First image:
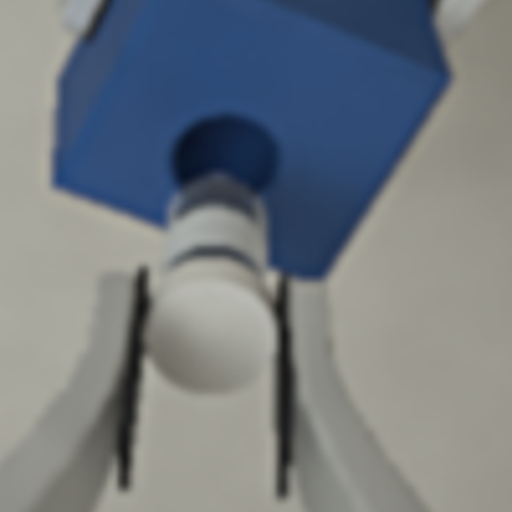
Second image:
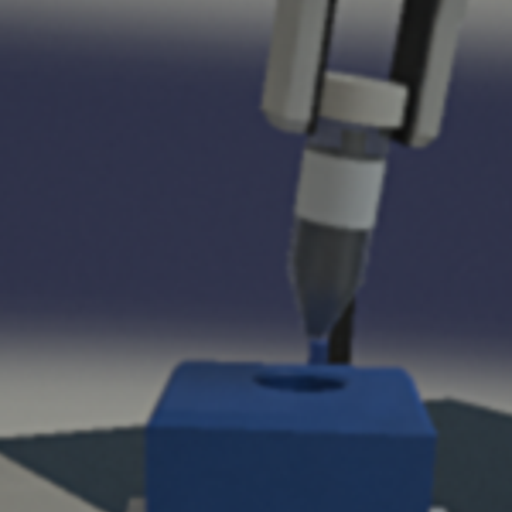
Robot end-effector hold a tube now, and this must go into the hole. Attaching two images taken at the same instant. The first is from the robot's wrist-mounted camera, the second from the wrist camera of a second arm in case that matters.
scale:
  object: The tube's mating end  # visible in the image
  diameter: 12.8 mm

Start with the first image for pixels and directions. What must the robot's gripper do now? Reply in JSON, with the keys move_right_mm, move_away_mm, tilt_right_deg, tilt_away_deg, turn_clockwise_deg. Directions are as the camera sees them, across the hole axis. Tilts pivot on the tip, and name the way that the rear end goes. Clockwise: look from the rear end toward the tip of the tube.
{"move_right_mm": 1.3, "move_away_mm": 1.4, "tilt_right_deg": 3, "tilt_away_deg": 8, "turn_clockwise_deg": 0}
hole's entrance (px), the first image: [225, 164]
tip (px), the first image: [218, 185]
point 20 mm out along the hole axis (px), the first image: [233, 245]
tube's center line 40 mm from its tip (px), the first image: [210, 330]
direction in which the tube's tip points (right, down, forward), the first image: [0.03, -0.43, 0.90]
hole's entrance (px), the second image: [301, 380]
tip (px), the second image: [313, 339]
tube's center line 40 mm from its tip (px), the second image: [355, 92]
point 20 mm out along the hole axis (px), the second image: [305, 262]
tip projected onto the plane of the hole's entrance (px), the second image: [312, 381]
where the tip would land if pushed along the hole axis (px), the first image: [215, 157]
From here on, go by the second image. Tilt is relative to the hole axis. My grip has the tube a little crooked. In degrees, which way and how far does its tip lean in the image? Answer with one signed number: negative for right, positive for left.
7°
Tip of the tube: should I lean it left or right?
Right.
